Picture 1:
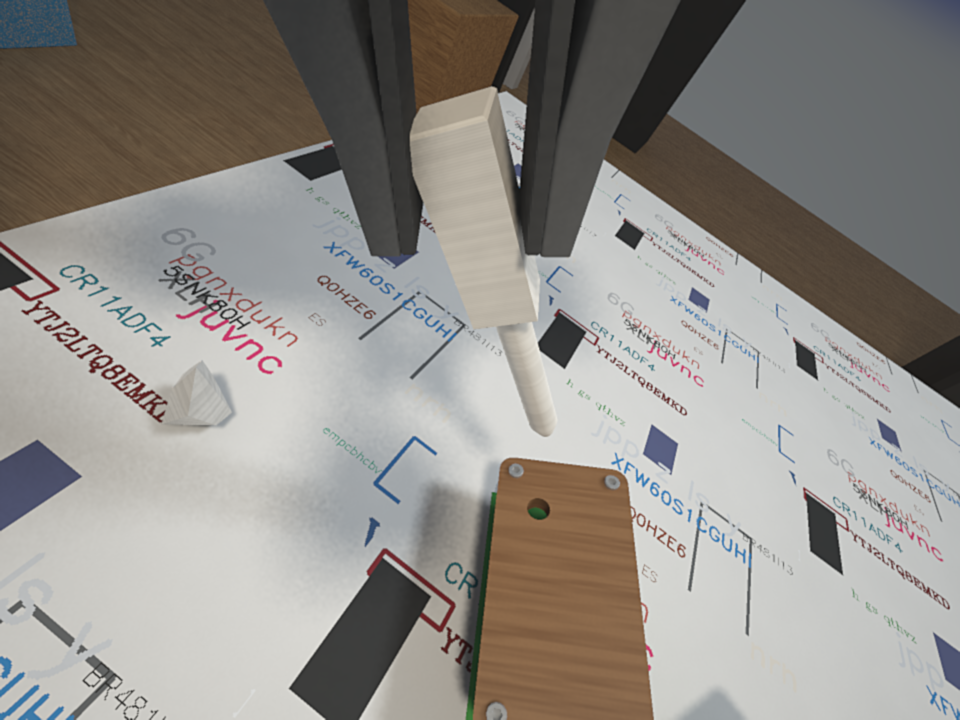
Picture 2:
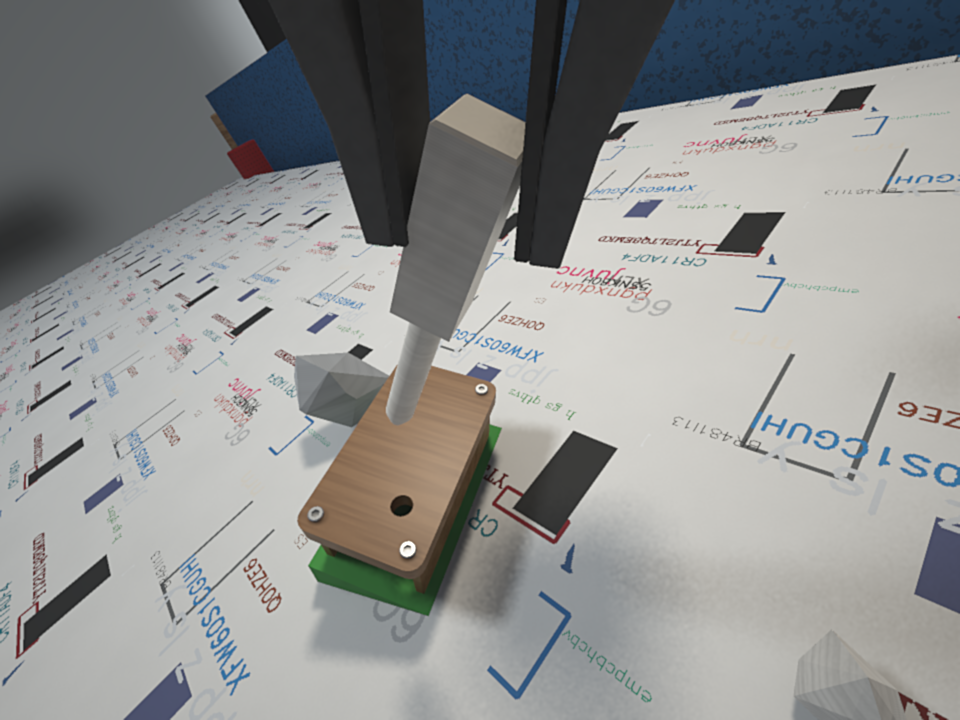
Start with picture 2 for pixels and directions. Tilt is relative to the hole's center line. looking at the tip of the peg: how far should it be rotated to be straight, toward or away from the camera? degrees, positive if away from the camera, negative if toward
-10°

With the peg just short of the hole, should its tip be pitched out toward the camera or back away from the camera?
Out toward the camera

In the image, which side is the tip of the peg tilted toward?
Left

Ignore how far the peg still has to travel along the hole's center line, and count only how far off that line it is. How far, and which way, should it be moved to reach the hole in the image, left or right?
4 mm left

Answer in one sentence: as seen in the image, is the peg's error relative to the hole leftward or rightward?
Its error is rightward.
